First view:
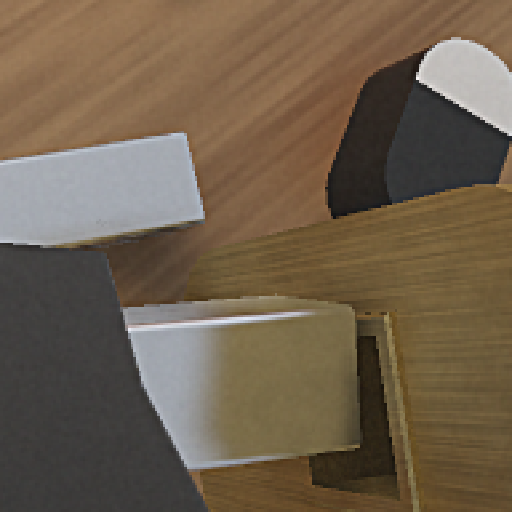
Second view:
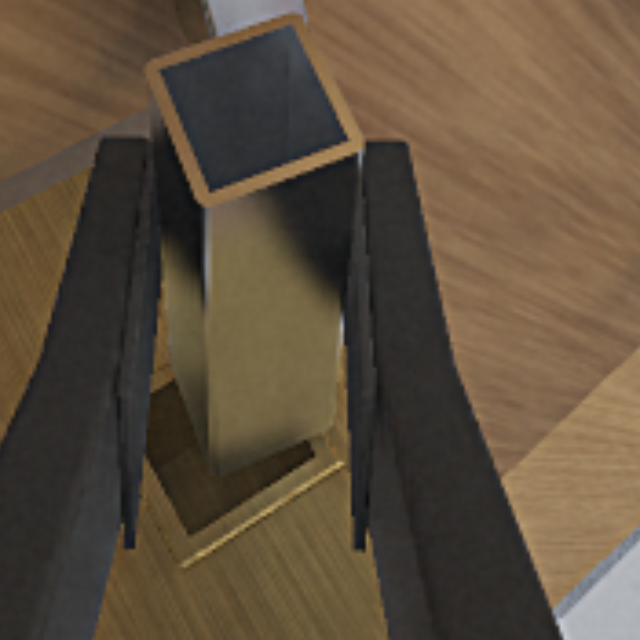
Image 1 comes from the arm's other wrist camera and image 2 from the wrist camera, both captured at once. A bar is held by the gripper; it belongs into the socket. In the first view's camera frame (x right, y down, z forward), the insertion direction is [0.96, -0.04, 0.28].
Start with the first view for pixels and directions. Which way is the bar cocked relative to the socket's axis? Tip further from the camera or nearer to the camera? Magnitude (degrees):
further, 5°
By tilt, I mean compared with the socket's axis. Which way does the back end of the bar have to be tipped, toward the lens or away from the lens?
Away from the lens
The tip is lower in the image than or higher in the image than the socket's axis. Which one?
higher
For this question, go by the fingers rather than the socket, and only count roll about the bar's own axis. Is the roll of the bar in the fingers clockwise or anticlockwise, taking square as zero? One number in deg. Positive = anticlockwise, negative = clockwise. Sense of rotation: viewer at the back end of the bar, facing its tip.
23
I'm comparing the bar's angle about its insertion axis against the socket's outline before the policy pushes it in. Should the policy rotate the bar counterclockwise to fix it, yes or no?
Yes.
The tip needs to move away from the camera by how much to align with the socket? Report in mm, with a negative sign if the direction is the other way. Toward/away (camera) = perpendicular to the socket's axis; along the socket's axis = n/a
-1.0
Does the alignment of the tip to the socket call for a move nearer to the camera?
yes
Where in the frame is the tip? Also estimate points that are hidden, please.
[313, 367]
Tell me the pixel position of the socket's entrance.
[342, 414]
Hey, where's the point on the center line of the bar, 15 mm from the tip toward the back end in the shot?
[195, 380]
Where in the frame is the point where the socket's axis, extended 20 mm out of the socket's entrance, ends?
[175, 435]
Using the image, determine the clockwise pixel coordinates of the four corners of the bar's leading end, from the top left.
[270, 294], [354, 305], [361, 450], [276, 423]
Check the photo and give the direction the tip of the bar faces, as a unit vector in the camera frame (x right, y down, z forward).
[0.94, -0.02, 0.35]
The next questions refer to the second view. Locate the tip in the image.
[250, 391]
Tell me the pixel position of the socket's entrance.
[217, 433]
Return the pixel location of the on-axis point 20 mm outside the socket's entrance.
[208, 350]
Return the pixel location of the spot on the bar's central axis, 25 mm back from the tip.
[251, 297]
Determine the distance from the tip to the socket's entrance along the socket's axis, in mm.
1.9 mm
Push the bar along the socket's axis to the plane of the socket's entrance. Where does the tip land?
[251, 398]
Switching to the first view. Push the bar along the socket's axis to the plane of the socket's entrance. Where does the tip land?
[328, 366]
